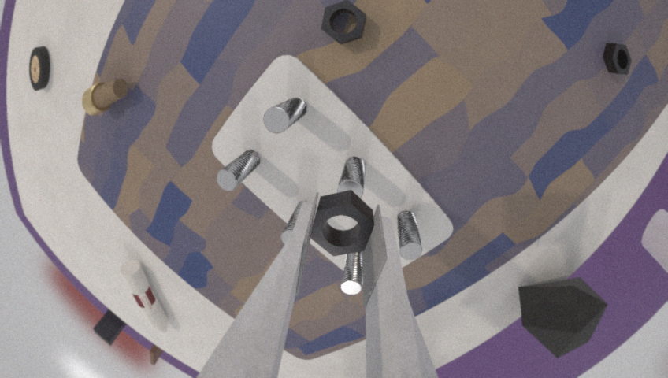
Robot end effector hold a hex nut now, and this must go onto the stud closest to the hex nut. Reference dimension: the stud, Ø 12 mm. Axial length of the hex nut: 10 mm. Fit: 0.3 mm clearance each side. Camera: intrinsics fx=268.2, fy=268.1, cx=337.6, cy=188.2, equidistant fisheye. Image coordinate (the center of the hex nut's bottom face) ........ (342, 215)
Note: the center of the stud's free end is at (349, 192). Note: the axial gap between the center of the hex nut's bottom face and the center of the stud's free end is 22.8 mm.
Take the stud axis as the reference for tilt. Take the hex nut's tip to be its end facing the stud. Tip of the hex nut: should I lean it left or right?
Right.

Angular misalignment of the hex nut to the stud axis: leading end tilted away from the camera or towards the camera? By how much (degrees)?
2° away

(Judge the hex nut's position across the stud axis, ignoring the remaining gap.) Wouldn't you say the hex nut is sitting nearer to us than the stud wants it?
Yes

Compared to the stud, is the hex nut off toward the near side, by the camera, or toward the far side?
Toward the near side, 1.8 mm.
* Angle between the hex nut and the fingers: 2°
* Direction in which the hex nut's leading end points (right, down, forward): [0.05, -0.43, 0.90]
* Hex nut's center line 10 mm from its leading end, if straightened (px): (339, 231)
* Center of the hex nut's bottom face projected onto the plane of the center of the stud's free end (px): (348, 188)
